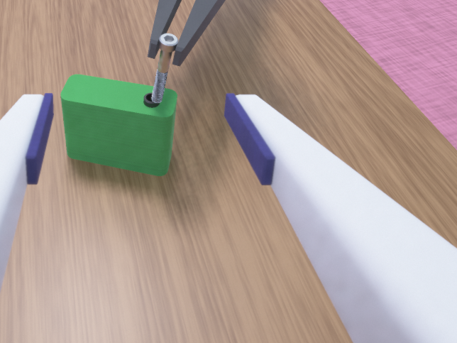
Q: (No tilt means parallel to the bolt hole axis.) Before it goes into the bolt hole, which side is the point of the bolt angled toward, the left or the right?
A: It's angled toward the left.
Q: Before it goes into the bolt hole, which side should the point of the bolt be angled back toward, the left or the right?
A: It should be angled back toward the right.
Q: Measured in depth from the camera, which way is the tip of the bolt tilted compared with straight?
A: Away from the camera
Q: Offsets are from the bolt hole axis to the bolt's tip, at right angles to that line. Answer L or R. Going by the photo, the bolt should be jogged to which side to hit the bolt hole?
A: L
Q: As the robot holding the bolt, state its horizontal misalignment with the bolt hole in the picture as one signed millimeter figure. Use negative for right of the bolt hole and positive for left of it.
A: -3 mm
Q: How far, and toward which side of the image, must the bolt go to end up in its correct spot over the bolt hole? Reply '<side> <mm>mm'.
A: left 3mm
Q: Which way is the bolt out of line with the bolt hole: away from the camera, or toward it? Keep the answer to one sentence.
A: It is out of line toward the camera.
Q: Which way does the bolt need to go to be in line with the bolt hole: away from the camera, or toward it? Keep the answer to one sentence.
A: It needs to go away from the camera.
